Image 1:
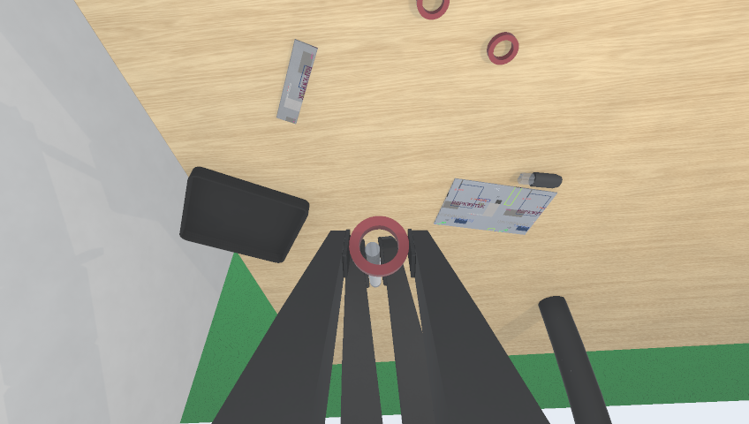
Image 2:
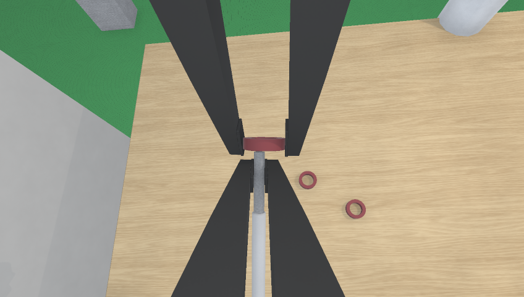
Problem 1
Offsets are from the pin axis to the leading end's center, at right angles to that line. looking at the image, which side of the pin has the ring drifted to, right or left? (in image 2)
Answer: right

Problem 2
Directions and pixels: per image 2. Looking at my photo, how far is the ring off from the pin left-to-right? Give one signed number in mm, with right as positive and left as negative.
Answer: +2.9 mm
